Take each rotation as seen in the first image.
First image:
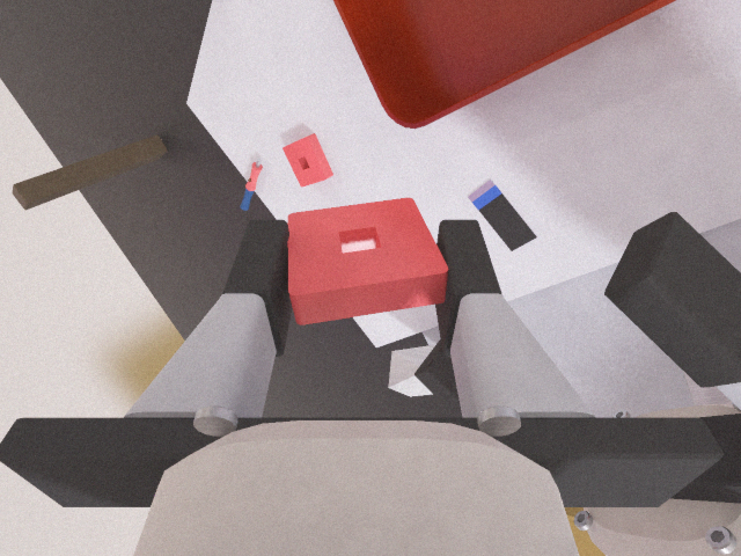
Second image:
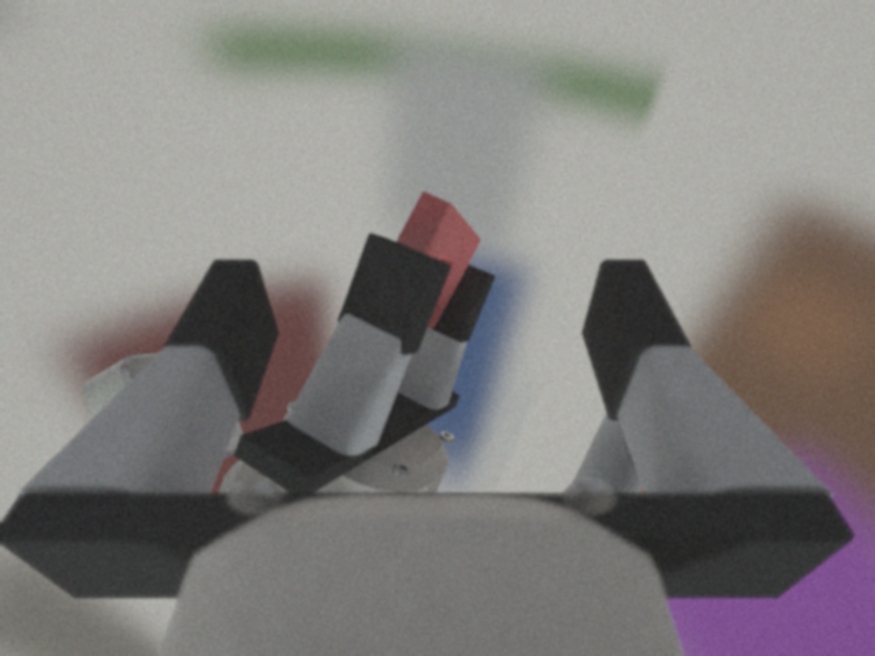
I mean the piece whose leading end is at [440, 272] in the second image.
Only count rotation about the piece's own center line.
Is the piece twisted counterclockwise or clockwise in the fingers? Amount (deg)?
counterclockwise, 9 degrees

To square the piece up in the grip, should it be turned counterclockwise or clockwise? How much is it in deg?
clockwise, 9 degrees
